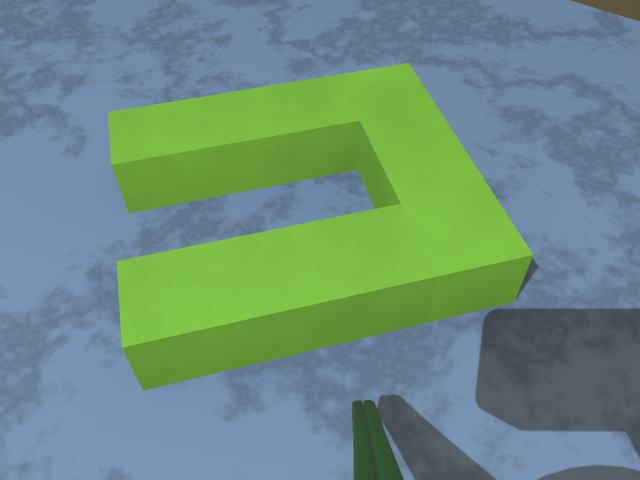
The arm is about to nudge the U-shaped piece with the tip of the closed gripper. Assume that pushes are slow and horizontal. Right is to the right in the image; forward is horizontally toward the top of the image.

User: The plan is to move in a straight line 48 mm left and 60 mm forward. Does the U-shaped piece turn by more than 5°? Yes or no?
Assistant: Yes

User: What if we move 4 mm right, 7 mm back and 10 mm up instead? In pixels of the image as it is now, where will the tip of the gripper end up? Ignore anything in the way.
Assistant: (386, 417)
